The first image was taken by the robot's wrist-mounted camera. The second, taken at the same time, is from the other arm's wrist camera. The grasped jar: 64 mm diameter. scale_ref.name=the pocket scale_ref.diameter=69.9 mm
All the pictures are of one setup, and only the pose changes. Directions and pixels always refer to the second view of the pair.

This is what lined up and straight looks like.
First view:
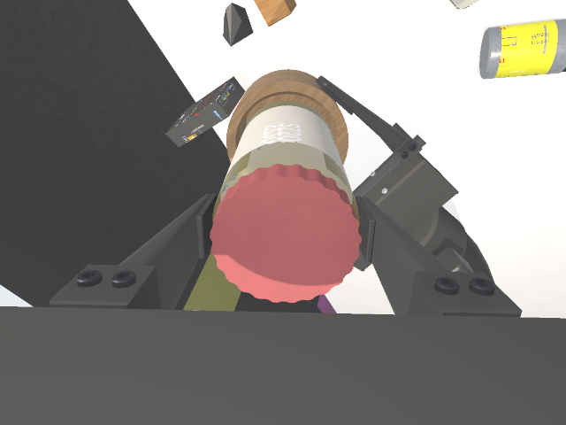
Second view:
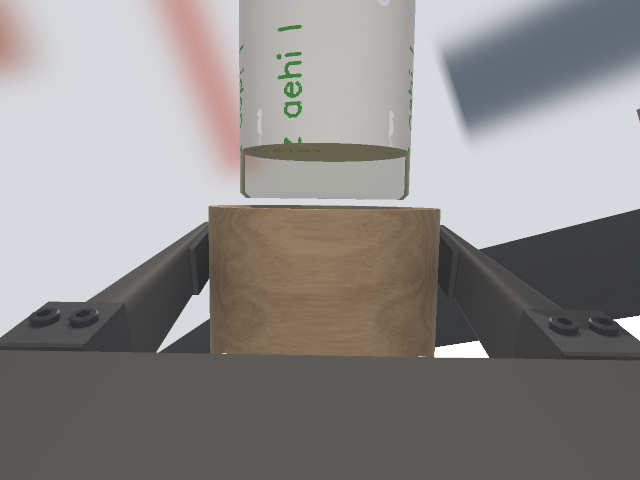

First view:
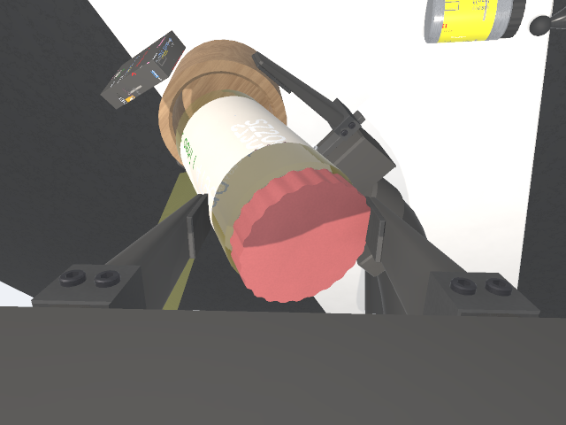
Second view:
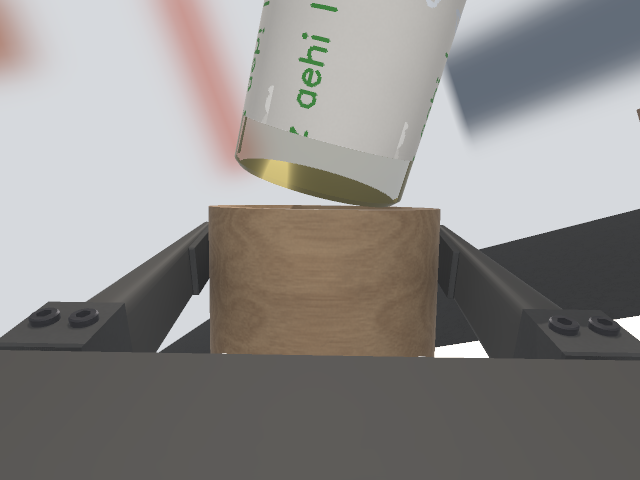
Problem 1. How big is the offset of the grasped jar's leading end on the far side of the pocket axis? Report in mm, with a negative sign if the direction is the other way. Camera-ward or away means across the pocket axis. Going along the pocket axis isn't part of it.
-2
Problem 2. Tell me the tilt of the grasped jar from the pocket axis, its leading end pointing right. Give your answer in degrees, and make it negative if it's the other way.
-14
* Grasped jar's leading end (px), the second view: (317, 180)
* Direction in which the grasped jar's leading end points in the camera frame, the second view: [-0.25, 0.92, 0.30]

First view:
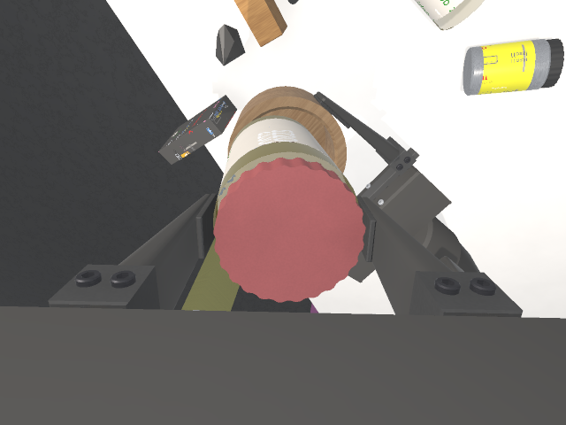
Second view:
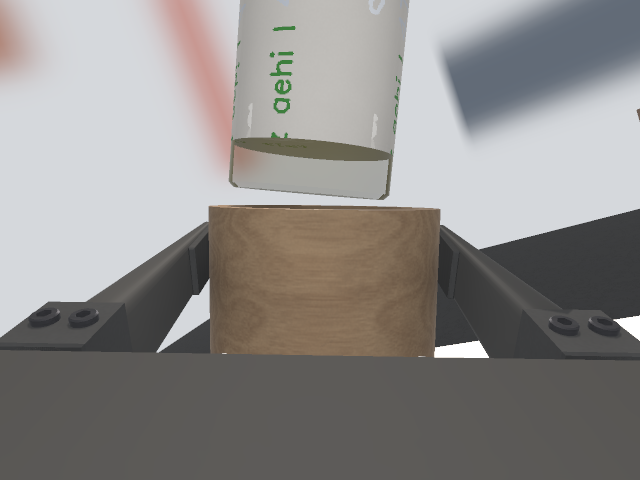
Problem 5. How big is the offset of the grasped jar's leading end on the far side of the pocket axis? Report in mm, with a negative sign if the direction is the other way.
7
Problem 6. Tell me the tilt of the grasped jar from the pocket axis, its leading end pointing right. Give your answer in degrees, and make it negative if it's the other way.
-4
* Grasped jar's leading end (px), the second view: (308, 193)
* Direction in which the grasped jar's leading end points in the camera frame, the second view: [-0.09, 0.99, 0.10]
